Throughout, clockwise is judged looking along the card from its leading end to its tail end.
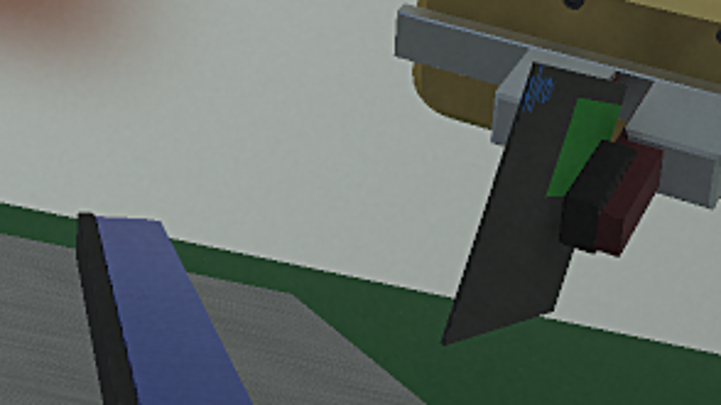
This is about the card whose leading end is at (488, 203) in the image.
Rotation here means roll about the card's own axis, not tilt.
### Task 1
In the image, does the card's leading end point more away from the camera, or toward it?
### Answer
toward

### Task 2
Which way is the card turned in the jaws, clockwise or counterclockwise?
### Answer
clockwise
